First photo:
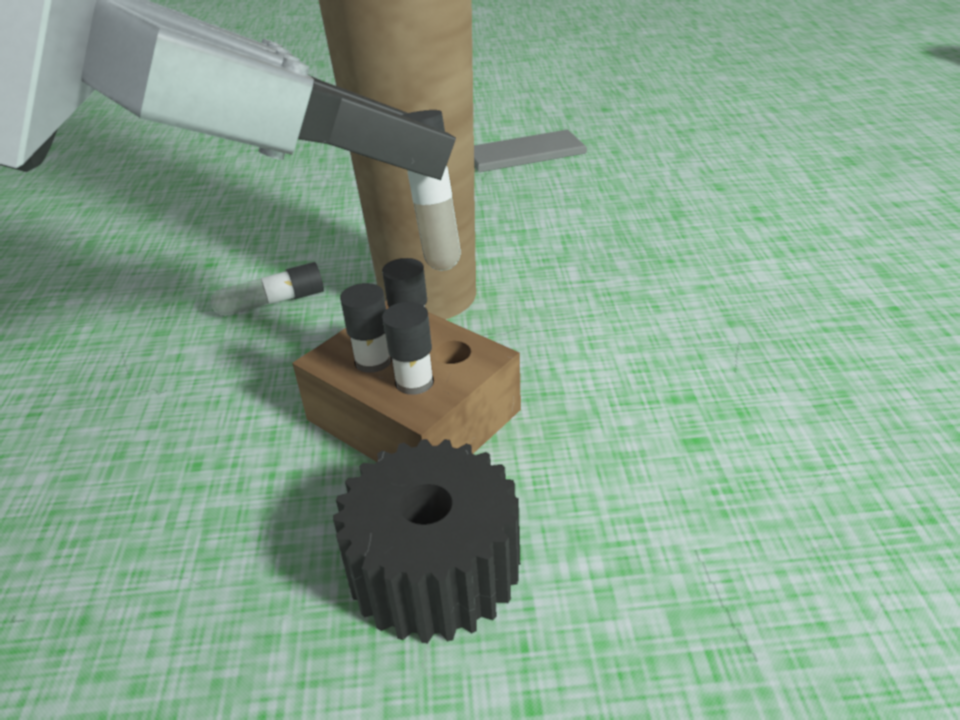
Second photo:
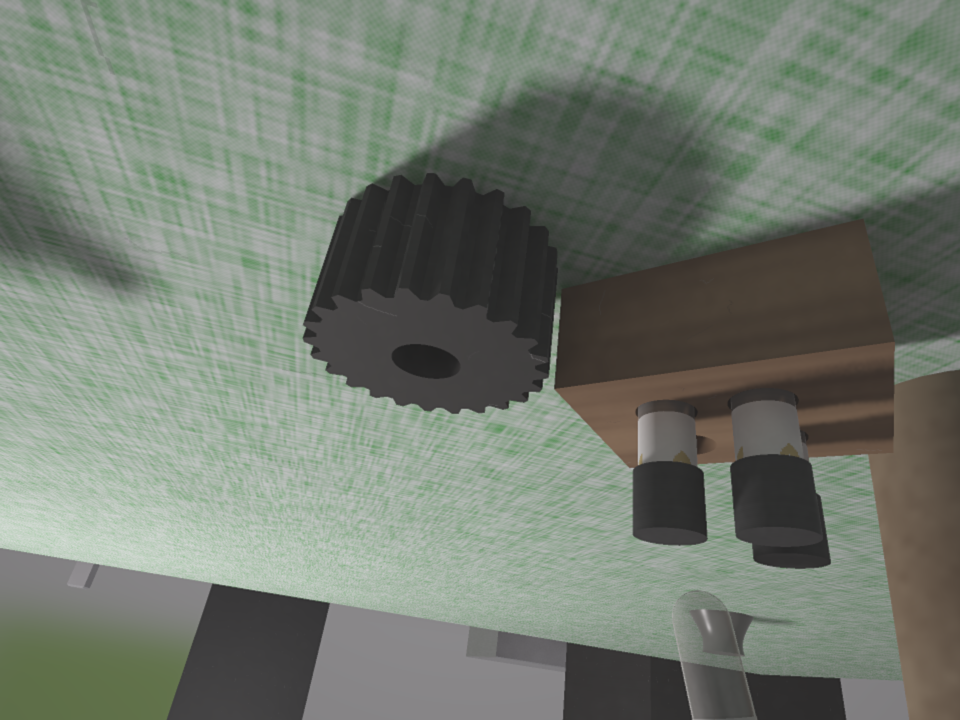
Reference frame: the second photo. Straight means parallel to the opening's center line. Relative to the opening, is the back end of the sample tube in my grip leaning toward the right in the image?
Yes
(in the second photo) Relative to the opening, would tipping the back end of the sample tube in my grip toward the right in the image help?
No
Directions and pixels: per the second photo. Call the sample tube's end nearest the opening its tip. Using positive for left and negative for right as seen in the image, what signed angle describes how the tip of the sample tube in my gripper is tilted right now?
11°
